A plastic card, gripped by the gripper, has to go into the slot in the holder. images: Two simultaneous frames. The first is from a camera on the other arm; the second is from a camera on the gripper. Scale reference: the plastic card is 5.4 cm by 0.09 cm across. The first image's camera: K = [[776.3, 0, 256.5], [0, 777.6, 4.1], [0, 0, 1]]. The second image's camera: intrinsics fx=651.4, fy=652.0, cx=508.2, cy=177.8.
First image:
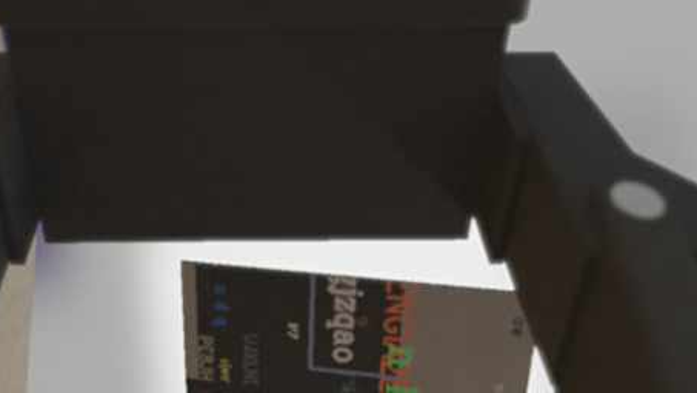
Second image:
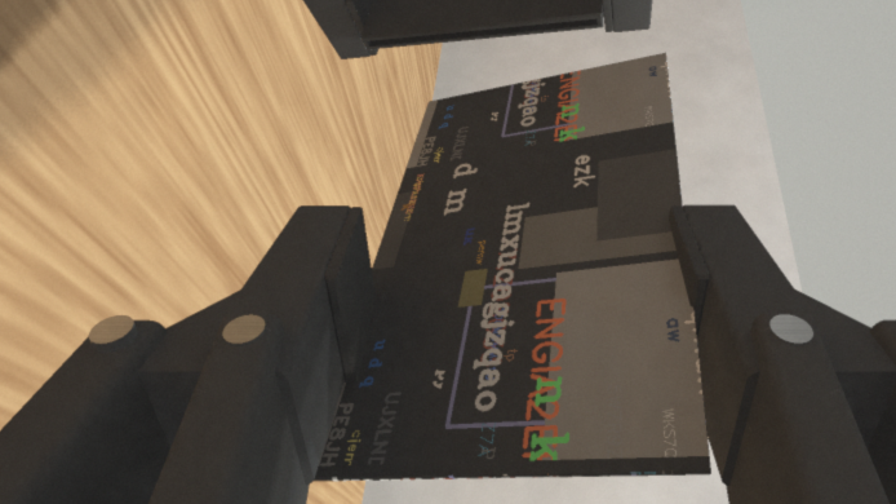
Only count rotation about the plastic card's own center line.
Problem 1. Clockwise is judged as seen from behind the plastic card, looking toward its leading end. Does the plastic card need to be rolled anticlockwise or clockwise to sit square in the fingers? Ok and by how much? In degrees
18 deg clockwise
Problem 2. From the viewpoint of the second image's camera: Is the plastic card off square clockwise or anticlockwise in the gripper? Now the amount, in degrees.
18 deg anticlockwise
